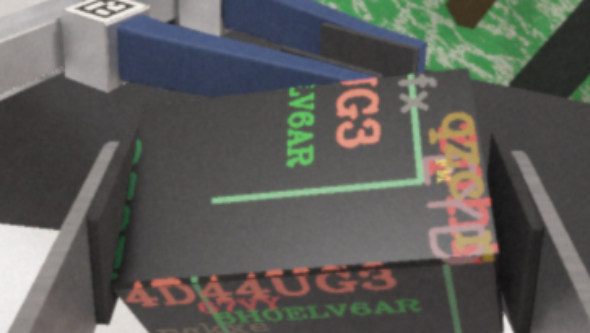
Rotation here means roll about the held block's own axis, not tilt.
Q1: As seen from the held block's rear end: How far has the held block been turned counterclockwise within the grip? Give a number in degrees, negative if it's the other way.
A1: 12
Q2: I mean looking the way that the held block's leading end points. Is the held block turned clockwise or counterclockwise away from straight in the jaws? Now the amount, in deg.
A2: Counterclockwise, 12 degrees
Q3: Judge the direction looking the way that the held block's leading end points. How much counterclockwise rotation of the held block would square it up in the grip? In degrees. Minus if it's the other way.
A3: -12
